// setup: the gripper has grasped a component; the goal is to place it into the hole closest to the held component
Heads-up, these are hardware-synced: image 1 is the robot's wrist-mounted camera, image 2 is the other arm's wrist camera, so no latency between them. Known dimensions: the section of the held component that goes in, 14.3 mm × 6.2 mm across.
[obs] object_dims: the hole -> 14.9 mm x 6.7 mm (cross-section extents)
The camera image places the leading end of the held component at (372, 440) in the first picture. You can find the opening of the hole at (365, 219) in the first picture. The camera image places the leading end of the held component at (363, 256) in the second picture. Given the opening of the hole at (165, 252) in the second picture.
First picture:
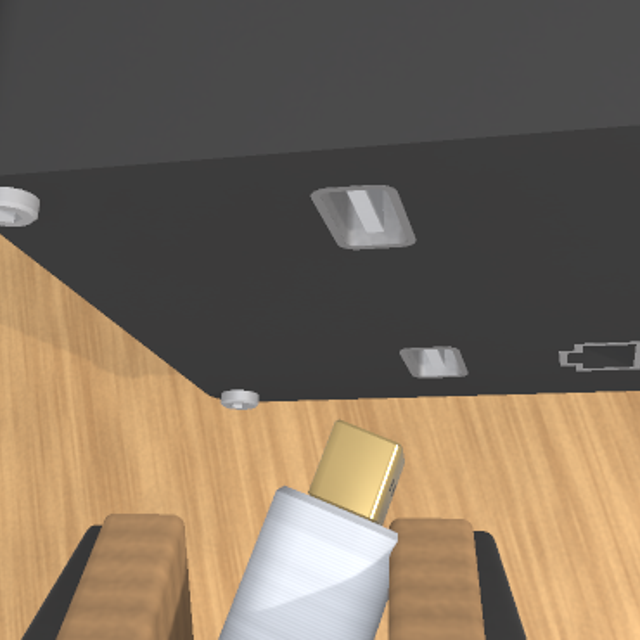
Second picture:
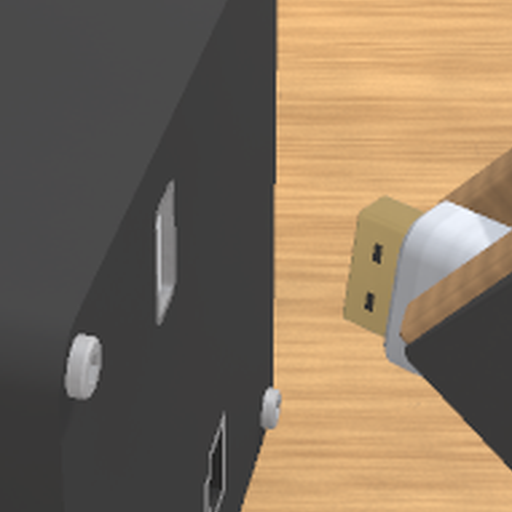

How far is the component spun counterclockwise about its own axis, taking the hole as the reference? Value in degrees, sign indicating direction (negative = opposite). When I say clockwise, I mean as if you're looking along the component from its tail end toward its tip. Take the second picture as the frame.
-9

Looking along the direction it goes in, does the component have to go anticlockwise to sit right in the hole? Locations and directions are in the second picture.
Yes

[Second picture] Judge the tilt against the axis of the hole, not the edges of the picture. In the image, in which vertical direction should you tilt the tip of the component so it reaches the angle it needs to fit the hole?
Down

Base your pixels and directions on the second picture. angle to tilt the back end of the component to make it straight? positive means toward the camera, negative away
-16°

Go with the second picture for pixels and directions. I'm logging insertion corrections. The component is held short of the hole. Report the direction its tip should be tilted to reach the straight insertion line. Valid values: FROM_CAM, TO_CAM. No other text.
TO_CAM

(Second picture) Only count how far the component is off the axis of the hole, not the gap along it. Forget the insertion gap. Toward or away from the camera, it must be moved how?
Away from the camera

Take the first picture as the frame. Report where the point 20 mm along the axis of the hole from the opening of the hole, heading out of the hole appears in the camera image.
(365, 414)

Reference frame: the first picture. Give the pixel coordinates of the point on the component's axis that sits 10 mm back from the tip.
(332, 549)

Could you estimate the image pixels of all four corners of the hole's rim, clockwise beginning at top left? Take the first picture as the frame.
(318, 192), (385, 187), (408, 243), (347, 246)

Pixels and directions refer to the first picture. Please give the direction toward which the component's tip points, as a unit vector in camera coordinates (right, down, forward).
[0.37, -0.87, 0.32]

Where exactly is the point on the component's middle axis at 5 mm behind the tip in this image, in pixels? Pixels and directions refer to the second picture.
(401, 273)

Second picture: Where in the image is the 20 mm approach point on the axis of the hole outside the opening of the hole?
(334, 280)

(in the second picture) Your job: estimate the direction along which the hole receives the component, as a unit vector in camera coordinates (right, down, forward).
[-0.95, -0.10, 0.30]

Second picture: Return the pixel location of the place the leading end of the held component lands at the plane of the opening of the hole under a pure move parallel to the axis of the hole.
(167, 225)

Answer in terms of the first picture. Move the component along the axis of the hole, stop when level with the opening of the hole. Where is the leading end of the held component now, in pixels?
(372, 207)
